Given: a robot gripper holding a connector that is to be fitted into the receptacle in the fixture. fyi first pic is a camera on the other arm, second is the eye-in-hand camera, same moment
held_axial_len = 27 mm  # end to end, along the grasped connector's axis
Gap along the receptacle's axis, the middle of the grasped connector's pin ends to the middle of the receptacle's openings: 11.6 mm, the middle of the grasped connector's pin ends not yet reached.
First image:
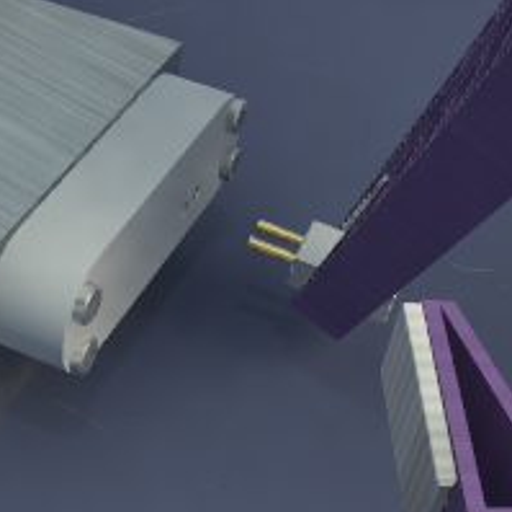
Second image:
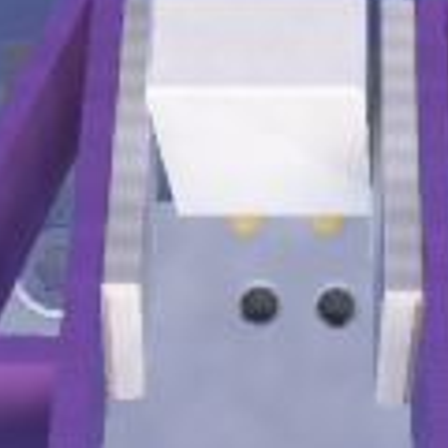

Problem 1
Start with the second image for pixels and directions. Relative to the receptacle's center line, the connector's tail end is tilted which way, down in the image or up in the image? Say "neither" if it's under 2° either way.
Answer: Up
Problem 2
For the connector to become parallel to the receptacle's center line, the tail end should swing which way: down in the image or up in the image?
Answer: Down
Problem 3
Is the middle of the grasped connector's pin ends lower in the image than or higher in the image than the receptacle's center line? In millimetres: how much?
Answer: Higher, 3.0 mm
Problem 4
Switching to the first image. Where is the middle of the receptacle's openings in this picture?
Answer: (191, 200)
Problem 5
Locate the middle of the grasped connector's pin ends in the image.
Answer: (253, 232)
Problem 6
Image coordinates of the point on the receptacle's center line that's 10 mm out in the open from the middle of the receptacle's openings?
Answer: (244, 220)
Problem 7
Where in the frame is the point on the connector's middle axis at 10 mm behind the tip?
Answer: (307, 254)
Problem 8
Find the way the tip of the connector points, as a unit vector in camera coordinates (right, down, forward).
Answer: [-0.90, -0.37, 0.22]
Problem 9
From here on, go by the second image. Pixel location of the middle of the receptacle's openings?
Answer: (298, 304)
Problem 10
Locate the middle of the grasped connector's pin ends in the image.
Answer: (284, 217)
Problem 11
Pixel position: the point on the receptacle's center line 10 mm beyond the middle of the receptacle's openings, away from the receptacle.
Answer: (301, 270)
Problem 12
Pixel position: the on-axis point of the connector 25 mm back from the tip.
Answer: (258, 51)
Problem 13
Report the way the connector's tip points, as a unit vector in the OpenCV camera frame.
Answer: [0.04, 0.45, 0.89]
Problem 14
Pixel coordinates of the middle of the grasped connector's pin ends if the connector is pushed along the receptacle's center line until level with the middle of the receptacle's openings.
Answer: (281, 260)
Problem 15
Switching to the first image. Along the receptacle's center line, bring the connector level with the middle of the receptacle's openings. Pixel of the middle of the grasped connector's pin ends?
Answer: (192, 210)
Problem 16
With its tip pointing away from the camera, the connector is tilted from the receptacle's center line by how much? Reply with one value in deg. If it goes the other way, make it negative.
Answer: -7
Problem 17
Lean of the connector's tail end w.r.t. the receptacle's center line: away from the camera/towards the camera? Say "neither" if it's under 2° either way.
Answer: Away
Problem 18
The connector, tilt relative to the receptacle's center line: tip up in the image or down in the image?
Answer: Up
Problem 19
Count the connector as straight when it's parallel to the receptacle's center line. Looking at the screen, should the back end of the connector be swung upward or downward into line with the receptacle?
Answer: upward
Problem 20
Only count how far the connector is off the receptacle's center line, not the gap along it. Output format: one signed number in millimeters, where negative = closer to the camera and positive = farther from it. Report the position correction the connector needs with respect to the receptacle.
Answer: -2.7
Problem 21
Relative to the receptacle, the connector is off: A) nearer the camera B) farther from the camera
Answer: B
